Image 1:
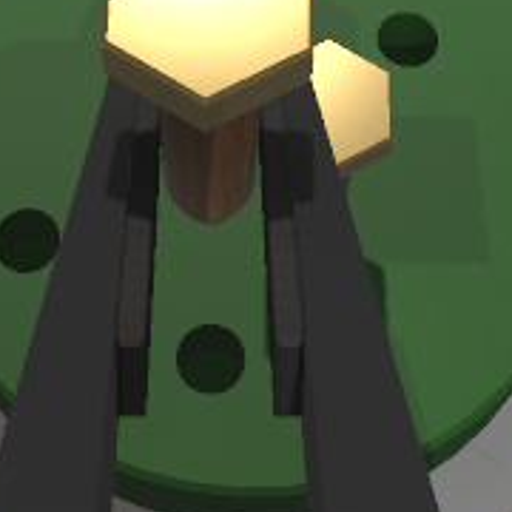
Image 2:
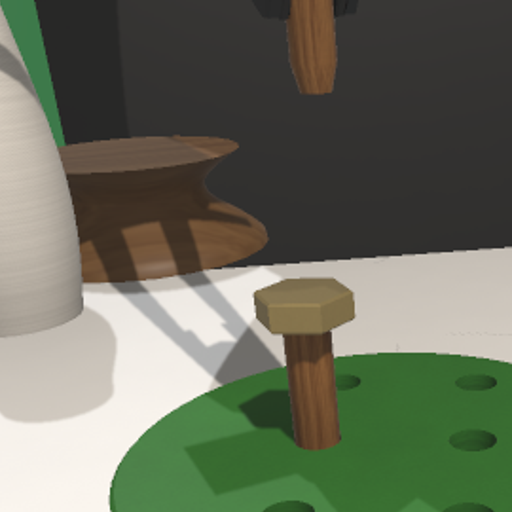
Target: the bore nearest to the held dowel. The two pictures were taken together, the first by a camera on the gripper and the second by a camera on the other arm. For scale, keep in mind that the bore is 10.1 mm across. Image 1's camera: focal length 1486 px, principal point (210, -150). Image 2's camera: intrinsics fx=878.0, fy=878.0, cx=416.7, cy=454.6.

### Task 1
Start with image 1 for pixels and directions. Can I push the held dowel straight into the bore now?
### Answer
Yes. It's lined up and straight, so slide it straight in.

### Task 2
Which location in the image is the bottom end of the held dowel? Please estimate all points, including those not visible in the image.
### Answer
(210, 195)

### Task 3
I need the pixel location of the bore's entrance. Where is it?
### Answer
(210, 358)

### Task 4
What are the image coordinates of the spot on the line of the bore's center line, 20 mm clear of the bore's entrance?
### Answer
(210, 318)

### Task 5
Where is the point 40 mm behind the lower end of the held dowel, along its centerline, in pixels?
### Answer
(210, 28)

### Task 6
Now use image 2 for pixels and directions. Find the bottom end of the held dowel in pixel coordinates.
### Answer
(316, 92)

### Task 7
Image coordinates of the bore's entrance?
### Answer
(340, 382)

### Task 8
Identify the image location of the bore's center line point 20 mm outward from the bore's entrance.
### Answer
(333, 303)

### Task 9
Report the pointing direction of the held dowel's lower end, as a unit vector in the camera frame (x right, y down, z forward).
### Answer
[0.04, 0.88, 0.47]

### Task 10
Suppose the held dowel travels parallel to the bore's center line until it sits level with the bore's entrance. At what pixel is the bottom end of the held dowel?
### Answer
(340, 382)

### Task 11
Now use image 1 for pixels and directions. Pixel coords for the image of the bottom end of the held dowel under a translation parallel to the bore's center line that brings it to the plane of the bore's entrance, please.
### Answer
(210, 358)

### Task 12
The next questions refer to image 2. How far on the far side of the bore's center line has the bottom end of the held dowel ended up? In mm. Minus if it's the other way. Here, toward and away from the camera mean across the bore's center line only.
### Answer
0
